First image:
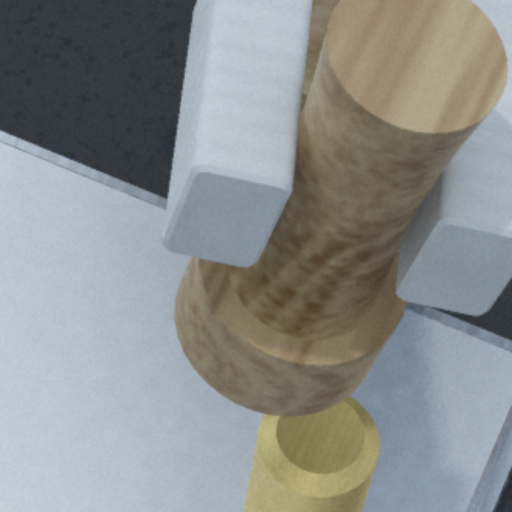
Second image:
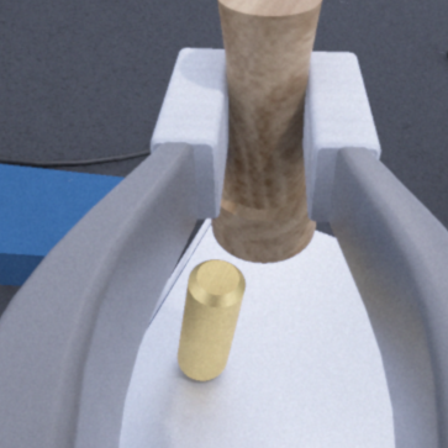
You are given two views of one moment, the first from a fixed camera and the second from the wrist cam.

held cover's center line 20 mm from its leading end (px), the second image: [265, 151]
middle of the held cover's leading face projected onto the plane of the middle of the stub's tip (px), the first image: [259, 414]
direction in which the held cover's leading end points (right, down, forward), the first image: [-0.22, 0.45, 0.87]
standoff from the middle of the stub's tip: 22 mm
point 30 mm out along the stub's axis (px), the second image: [236, 186]
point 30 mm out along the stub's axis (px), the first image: [351, 306]

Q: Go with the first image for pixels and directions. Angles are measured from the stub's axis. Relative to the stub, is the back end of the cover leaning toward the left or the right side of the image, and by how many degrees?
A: Toward the right side, 9 degrees

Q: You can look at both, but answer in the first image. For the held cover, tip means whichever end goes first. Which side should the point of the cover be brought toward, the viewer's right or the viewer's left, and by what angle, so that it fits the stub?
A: The viewer's right, 9°
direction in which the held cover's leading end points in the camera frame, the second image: [-0.02, 0.81, 0.59]
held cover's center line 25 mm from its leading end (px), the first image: [337, 206]
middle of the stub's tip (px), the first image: [320, 433]
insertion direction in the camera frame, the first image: [-0.07, 0.47, 0.88]
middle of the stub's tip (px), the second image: [218, 277]
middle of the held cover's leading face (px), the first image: [275, 323]
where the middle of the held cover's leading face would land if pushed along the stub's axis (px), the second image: [247, 286]

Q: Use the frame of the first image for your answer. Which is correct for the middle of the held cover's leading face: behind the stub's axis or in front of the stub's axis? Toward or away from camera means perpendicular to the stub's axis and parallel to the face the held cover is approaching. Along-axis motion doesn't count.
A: behind

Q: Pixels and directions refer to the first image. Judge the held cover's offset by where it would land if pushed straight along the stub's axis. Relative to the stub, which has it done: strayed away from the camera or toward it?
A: away

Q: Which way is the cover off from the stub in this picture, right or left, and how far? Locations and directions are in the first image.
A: Left, 7 mm

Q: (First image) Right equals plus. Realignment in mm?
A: 7 mm
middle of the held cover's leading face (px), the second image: [263, 223]
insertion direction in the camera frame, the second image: [-0.18, 0.80, 0.58]
